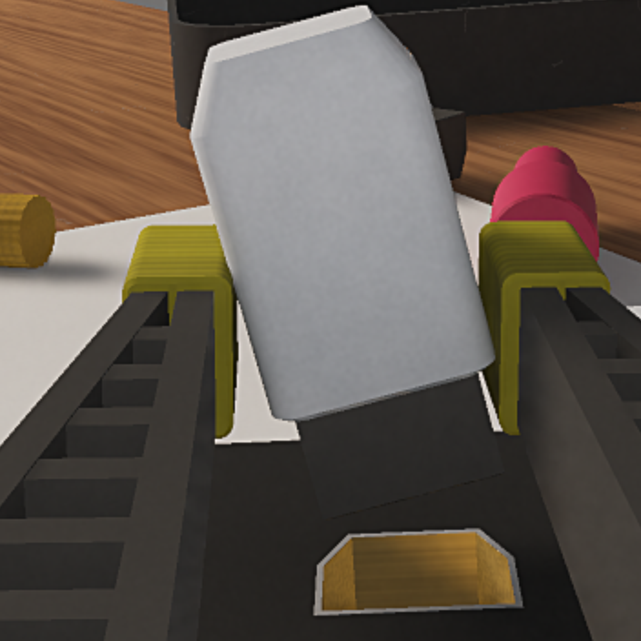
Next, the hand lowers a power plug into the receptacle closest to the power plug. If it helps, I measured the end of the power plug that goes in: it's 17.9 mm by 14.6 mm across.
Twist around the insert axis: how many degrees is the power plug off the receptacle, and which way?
3.0°, counterclockwise
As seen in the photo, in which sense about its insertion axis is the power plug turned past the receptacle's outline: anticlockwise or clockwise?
anticlockwise
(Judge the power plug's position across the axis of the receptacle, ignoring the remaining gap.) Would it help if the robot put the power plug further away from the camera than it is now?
No
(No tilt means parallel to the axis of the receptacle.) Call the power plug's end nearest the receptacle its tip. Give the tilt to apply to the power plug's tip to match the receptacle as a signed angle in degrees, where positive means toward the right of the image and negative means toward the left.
-11.6°
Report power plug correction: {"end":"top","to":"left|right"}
{"end":"top","to":"right"}
